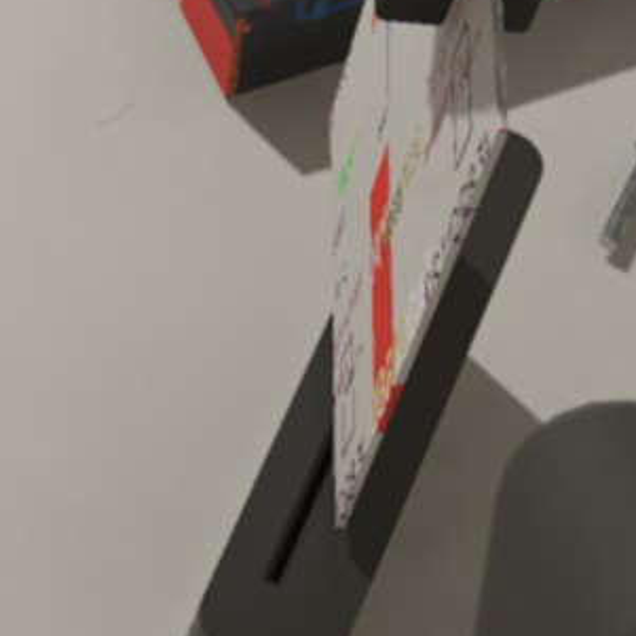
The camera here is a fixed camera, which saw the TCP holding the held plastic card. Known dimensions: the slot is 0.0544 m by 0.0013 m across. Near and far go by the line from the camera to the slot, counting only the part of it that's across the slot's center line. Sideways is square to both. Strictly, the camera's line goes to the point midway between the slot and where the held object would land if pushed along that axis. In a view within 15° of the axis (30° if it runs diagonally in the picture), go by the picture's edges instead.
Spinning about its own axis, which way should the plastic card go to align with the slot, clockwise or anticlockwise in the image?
It should go clockwise.

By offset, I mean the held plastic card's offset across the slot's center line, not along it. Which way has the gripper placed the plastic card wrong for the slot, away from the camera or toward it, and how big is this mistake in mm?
Away from the camera, 6.0 mm.

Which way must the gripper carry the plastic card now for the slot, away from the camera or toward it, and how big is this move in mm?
Toward the camera, 6.0 mm.

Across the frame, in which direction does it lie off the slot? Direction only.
left

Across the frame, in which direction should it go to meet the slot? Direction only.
right

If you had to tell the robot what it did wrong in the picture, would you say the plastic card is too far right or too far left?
I'd say it's too far left.
